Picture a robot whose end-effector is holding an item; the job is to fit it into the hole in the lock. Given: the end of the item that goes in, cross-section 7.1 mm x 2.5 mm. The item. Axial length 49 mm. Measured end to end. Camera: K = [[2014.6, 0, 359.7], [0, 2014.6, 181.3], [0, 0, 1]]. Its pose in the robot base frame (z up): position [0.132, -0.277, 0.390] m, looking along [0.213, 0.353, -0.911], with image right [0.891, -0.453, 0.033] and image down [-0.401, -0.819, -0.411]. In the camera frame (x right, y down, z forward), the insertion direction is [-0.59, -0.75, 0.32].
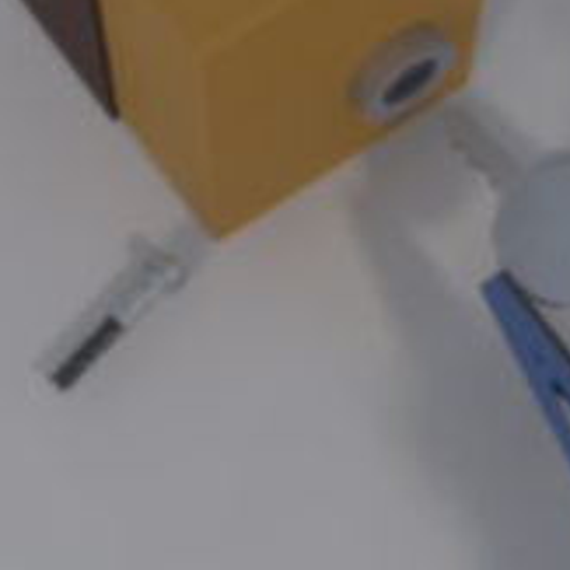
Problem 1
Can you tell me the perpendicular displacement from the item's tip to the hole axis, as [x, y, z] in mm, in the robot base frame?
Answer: [-1.5, -0.2, 1.6]
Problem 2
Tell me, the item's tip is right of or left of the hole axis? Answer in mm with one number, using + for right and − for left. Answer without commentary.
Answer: +1
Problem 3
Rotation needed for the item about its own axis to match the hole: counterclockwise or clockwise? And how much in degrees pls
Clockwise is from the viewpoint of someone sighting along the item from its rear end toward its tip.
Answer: Unclear from this view: somewhere between 49 degrees clockwise and 4 degrees clockwise. I'd look again from closer, or from another side.
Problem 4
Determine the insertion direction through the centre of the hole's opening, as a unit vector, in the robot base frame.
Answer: [-0.16, 0.99, 0.00]
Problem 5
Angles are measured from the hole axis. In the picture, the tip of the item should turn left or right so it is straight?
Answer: right
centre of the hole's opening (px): [410, 82]
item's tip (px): [438, 110]
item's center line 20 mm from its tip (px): [507, 178]
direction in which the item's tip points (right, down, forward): [-0.65, -0.67, 0.36]
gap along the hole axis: 8 mm
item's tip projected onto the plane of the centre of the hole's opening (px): [415, 82]
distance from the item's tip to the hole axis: 2 mm
